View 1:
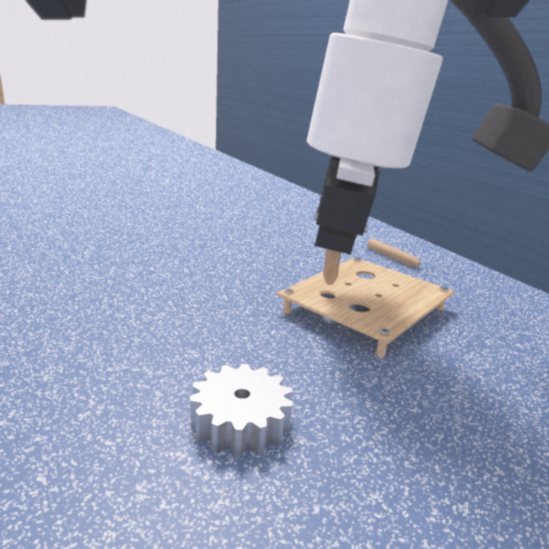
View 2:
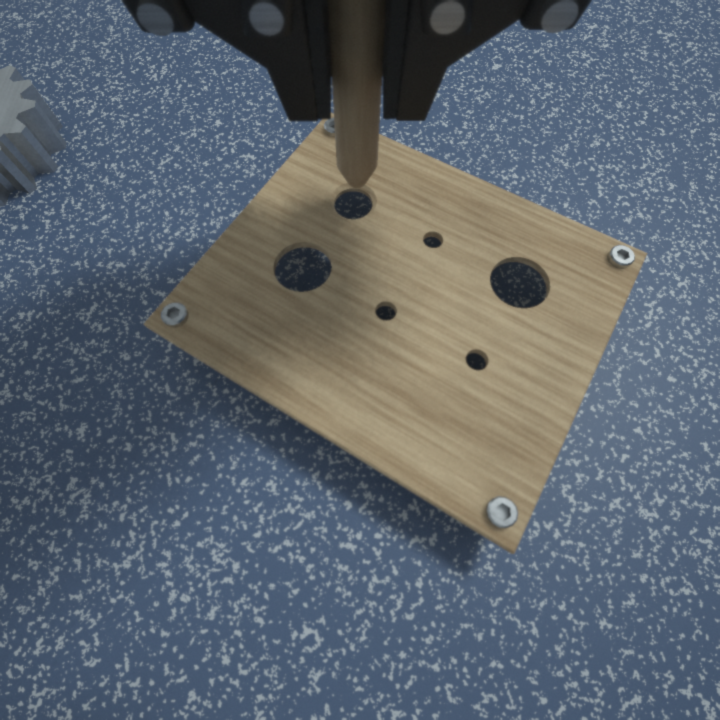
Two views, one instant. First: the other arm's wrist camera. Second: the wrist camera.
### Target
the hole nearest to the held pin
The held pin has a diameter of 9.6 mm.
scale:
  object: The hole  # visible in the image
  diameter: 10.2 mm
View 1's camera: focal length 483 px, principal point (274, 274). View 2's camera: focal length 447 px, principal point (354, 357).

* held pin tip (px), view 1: (329, 283)
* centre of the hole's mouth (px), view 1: (328, 294)
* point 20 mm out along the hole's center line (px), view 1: (331, 265)
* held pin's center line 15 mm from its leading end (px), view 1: (332, 262)
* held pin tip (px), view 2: (357, 180)
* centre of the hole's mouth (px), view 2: (353, 200)
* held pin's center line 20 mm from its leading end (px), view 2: (356, 108)
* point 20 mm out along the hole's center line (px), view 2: (352, 137)
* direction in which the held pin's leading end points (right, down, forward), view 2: [0.01, 0.37, 0.93]
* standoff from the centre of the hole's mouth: 7 mm
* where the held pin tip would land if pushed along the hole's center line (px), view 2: (357, 200)
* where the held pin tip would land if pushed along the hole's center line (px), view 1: (328, 293)
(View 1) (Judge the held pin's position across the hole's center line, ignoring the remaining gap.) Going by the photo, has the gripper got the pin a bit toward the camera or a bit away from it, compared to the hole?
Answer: A bit away from the camera, 1 mm.
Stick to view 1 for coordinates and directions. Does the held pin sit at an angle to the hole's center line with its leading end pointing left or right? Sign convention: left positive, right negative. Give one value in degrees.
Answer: 0
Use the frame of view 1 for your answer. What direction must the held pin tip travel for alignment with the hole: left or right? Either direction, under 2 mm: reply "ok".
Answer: ok
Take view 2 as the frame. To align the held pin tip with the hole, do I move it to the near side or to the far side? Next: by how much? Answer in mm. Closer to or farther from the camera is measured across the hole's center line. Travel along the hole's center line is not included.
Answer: 0 mm
